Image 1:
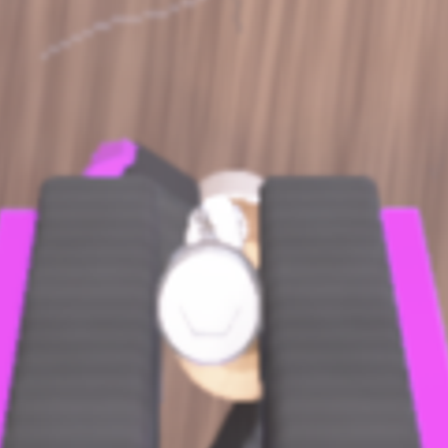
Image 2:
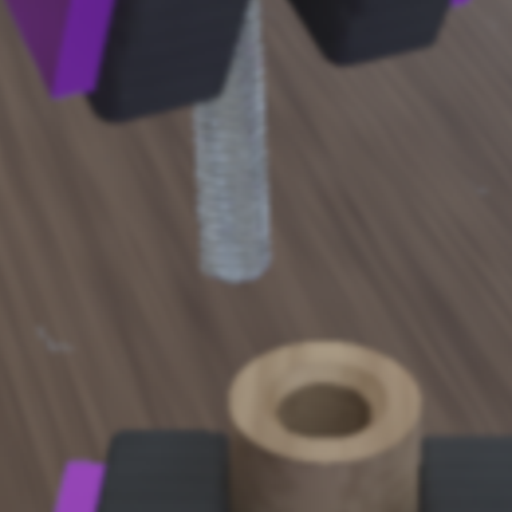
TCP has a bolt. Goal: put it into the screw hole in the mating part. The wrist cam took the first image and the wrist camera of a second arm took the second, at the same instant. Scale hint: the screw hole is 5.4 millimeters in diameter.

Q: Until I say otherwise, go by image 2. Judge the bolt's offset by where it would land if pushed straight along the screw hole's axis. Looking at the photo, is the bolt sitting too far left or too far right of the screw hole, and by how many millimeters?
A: Too far left, 5.1 mm

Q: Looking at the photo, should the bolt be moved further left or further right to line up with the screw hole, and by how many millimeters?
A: Further right, 5.1 mm

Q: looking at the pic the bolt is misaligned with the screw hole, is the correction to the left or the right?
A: to the right

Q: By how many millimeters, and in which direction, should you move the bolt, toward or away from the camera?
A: 5.6 mm toward the camera

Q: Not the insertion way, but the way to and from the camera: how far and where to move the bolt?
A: 5.6 mm closer to the camera

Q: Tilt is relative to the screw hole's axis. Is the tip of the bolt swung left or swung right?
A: It's swung right.

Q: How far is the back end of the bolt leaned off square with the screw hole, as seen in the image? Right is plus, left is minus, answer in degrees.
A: -2°
